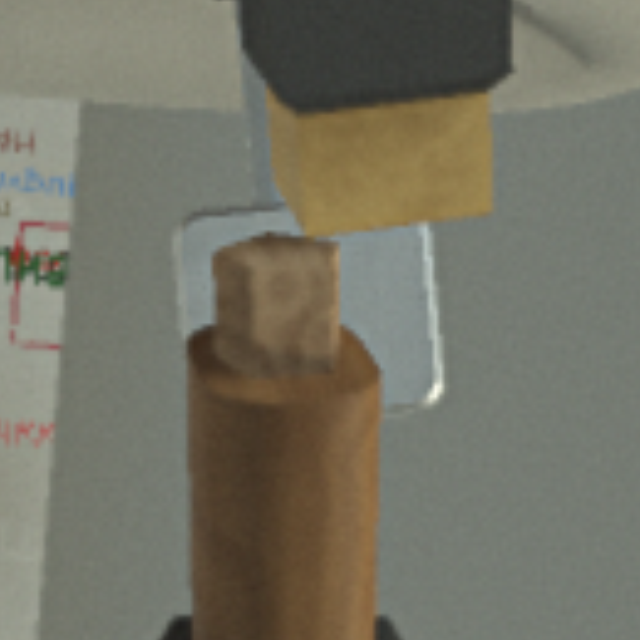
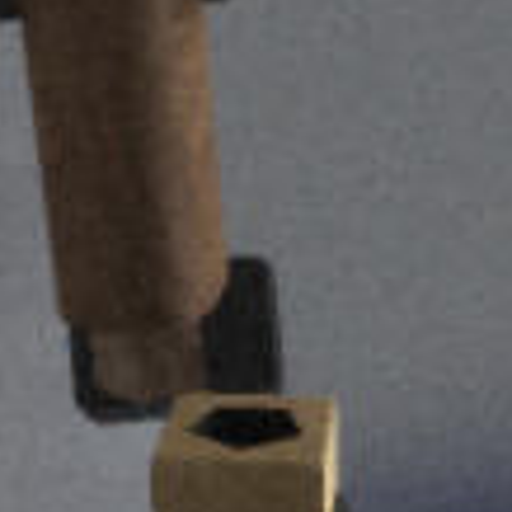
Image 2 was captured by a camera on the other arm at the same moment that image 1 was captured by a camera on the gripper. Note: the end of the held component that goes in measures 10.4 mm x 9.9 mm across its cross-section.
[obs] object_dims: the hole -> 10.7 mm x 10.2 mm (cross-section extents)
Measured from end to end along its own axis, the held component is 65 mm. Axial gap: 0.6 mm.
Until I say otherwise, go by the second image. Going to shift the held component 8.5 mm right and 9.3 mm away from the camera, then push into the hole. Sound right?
Not yet. That move goes the wrong way. Swing the held component's rear end 5° right, pivoting on its tip. Roll it 3° counterclockwise, as seen from its rear end. Shift the held component 8.5 mm right and 9.3 mm towards the camera. Then push it straight in.
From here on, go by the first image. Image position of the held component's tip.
[281, 251]
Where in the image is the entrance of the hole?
[379, 200]
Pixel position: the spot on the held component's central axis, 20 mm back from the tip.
[281, 482]
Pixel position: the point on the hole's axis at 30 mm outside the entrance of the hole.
[398, 523]
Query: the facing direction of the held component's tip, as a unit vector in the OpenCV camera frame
[-0.01, -0.90, -0.44]
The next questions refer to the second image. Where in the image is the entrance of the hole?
[246, 425]
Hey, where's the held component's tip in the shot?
[155, 383]
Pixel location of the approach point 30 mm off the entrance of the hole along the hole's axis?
[246, 96]
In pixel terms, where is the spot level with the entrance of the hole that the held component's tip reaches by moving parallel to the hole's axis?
[155, 388]
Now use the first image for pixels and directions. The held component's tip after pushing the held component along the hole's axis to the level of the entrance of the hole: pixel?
[280, 244]
